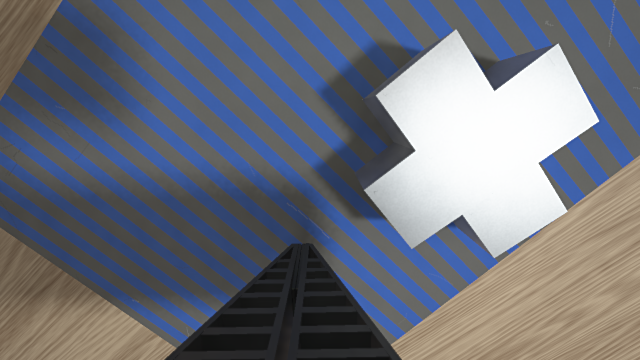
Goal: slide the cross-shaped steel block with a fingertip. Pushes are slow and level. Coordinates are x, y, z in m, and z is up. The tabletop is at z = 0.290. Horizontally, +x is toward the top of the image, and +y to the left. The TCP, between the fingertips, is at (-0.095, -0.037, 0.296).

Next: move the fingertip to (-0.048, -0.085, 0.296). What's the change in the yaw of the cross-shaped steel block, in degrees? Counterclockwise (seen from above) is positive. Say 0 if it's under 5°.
-12

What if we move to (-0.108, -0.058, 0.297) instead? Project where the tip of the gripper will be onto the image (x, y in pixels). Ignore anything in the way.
(346, 280)

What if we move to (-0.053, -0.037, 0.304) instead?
(299, 171)

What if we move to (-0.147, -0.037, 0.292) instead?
(304, 337)

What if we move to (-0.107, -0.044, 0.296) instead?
(316, 276)
